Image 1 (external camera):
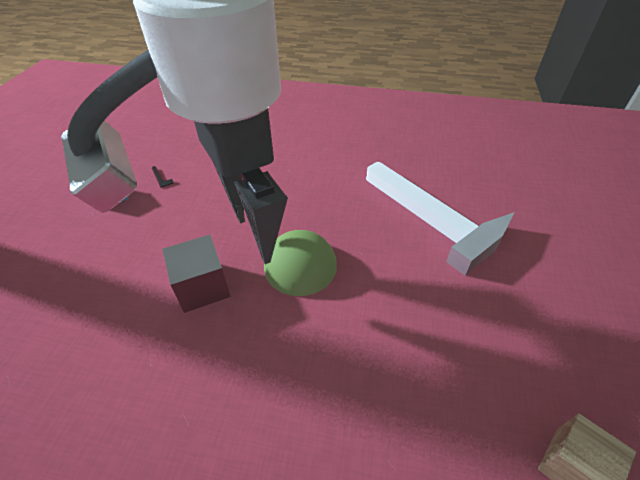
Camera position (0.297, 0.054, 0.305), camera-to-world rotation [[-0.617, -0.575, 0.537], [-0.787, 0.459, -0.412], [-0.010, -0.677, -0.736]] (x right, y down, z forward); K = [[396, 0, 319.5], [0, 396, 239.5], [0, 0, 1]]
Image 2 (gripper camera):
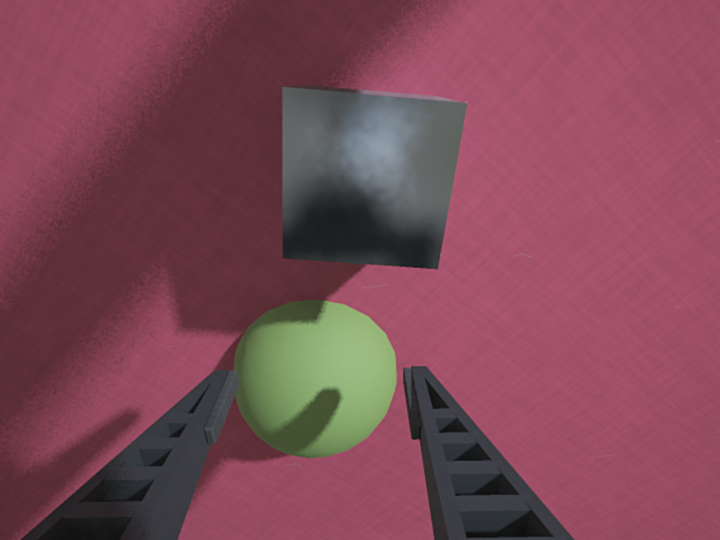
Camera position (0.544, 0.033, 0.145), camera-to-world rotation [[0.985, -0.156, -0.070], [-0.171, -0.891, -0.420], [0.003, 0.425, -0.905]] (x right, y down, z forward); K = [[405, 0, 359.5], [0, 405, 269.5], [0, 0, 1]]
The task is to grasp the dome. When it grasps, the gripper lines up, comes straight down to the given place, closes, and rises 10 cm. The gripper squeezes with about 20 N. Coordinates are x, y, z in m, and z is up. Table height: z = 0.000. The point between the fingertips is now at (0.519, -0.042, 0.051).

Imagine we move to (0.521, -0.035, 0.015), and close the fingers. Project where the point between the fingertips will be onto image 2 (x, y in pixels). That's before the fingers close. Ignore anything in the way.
(328, 292)

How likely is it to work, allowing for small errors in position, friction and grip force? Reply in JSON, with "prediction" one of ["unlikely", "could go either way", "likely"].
{"prediction": "unlikely"}
